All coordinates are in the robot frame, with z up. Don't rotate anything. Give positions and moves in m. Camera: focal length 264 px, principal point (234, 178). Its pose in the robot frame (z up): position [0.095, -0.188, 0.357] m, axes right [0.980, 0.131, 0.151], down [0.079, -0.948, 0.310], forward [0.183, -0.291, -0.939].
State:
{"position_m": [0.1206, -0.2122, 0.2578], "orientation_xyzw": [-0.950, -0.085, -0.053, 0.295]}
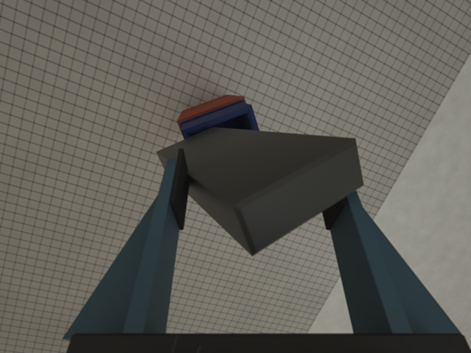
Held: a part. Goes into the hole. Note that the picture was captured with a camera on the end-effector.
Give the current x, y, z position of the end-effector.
[0.1206, -0.2122, 0.2578]
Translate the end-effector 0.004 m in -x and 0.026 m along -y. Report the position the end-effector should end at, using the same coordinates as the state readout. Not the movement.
[0.1166, -0.2382, 0.2578]
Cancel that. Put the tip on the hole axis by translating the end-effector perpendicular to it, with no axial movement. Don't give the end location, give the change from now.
[0.0225, 0.0111, 0.0000]
